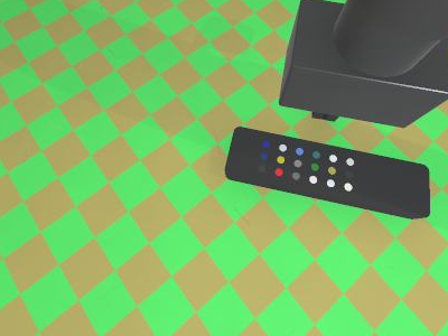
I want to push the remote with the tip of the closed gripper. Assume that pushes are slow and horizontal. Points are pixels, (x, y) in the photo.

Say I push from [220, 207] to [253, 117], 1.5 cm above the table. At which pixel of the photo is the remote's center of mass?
[324, 172]

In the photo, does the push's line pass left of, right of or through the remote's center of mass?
Left of it

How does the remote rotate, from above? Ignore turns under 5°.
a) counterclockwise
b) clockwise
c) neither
b
